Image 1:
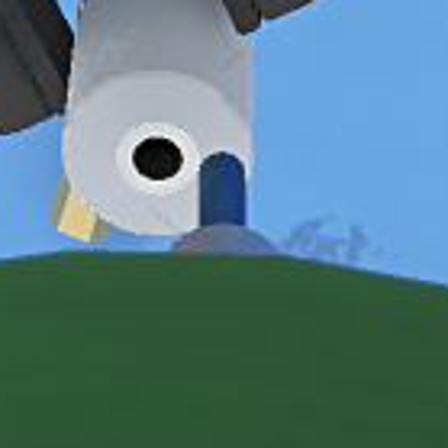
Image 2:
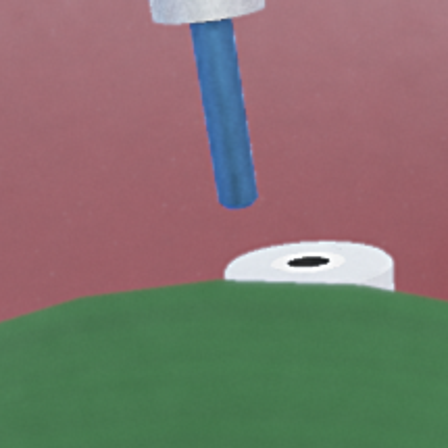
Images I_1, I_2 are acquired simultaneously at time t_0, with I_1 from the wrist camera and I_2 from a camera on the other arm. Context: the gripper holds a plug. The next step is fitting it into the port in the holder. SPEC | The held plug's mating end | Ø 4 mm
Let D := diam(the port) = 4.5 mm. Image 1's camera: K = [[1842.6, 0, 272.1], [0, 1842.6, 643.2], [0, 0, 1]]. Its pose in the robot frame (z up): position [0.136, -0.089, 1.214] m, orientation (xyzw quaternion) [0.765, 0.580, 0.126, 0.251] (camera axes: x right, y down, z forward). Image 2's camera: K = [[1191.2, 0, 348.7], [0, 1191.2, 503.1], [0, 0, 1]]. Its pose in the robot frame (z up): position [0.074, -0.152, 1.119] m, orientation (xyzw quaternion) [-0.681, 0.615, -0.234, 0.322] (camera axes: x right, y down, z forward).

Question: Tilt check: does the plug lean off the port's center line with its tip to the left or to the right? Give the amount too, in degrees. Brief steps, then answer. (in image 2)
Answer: Tip at (239, 205)
10 mm back along its center line: (223, 101)
If it were straight, that would be at (229, 100)
The difference has a component of 5.9 px to the left
At about 10.48 px/mm, that's 5.9 / 10.48 = 0.6 mm
Its rear end leans asin(0.6 / 10) = 3° that way, so its tip points to the right
Answer: Right, 3°

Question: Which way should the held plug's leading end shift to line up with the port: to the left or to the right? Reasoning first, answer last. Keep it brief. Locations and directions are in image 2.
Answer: Tip at (239, 205), port at (308, 262)
Gap along the axis ≈ 6.1 mm
Pushed straight in, it lands at (245, 265)
Its miss has a component of 63.4 px to the left
Scale that way ≈ 9.83 px/mm
Offset = 63.4 / 9.83 = 6.4 mm
Answer: Right

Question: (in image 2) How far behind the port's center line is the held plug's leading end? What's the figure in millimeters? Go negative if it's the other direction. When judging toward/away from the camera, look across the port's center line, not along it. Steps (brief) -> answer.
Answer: Image 2: tip at (239, 205), port at (308, 262)
Image 1: tip at (222, 170), port at (157, 158)
Let g be the gap along the axis, d the offset away from image 2's camera, and s the offset to the right in image 2
s ≈ -6.5 mm
In image 2 it looks 6.0 mm out along the axis: 0.97 g + 0.26 d + 0.01 s = 6.0
In image 1 it looks 5.5 mm across the axis (right is positive): 0.59 d - 0.8 s = 5.5
Solving: g = 6.1 mm, d = 0.5 mm
Answer: 0.5

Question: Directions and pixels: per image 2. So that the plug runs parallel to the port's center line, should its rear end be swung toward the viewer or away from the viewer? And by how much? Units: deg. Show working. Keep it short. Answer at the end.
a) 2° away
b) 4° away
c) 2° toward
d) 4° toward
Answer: If it were straight, the plug would be seen about 78° from end-on
It's seen about 74° from end-on
Its rear end leans 78 - 74 = 4° toward the viewer, so its tip points away from the viewer
Answer: b

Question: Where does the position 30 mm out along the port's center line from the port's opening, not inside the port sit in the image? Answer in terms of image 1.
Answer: (146, 375)

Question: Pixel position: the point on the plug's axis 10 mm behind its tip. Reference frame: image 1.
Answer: (222, 230)

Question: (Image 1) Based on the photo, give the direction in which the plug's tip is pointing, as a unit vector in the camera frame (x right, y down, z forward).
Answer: [-0.03, -0.68, 0.73]

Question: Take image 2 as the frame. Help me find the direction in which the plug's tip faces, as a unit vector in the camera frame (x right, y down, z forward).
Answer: [0.11, 0.86, 0.50]

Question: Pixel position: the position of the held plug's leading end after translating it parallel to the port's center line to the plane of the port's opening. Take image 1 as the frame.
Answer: (222, 130)
